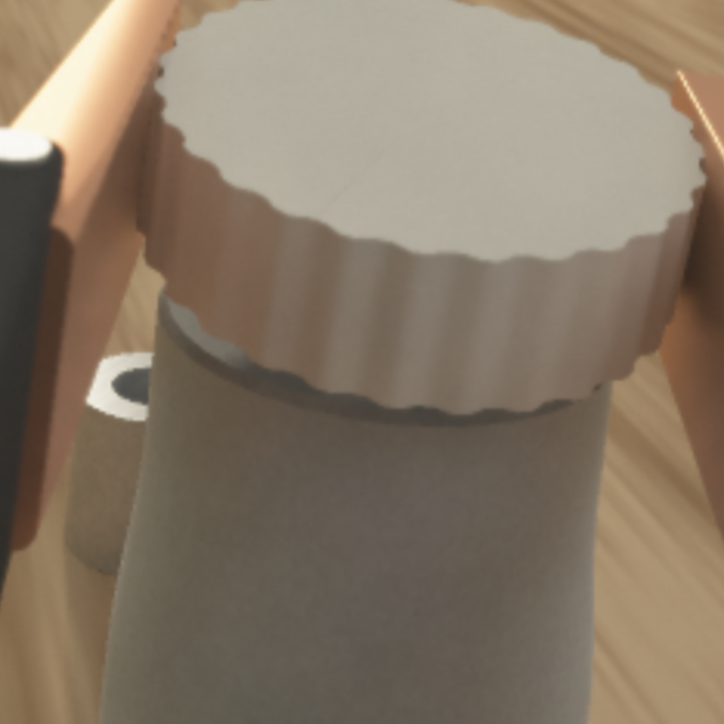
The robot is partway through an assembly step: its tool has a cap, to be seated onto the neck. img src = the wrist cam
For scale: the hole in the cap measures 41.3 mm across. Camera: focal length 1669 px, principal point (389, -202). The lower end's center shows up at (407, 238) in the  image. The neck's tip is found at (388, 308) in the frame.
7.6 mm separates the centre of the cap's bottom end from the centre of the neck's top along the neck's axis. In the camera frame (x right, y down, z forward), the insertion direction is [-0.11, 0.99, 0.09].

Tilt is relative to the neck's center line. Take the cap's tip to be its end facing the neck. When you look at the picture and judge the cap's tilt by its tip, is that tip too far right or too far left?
The tip is too far left.
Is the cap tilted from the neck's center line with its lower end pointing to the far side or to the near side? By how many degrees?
Far side, 11 deg
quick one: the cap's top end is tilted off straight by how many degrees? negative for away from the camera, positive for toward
+11°
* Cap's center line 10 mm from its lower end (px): (426, 133)
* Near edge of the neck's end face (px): (376, 407)
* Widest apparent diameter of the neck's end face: 443 px
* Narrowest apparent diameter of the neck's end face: 176 px
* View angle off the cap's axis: 59 deg
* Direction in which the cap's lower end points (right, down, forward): [-0.15, 0.95, 0.28]
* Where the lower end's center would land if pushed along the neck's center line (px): (397, 325)
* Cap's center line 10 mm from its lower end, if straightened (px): (420, 124)
